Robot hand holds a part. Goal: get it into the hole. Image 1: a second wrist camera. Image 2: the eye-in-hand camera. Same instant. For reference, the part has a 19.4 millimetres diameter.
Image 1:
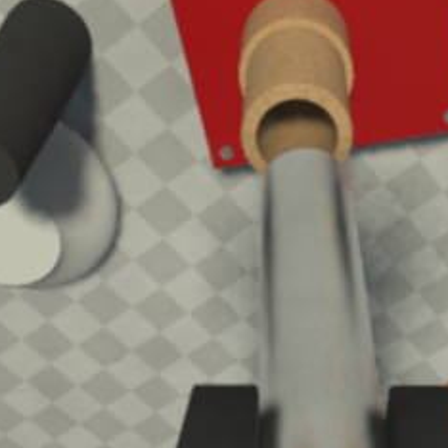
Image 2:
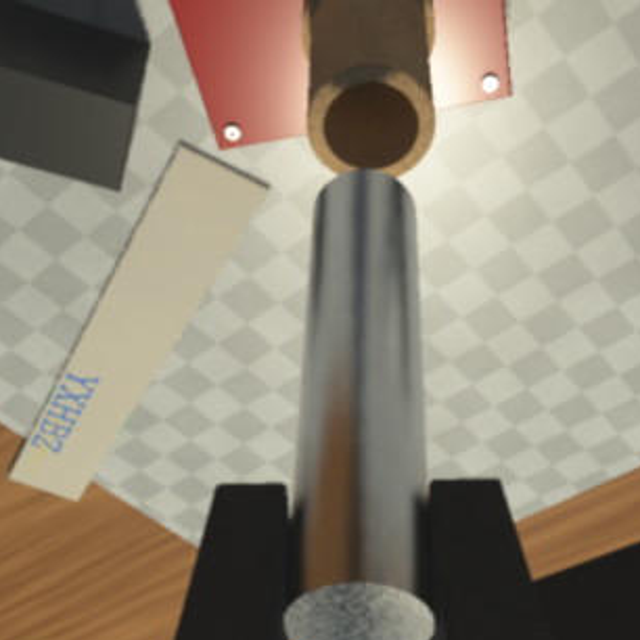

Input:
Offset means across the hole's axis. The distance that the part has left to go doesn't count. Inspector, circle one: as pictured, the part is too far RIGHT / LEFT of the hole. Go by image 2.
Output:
Left
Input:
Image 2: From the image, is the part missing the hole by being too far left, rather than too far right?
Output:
Yes
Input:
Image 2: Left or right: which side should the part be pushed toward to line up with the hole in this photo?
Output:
right
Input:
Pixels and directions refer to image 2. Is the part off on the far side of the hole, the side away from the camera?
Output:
Yes
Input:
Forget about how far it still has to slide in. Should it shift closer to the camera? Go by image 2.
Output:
Yes
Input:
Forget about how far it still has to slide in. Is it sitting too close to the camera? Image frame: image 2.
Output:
No
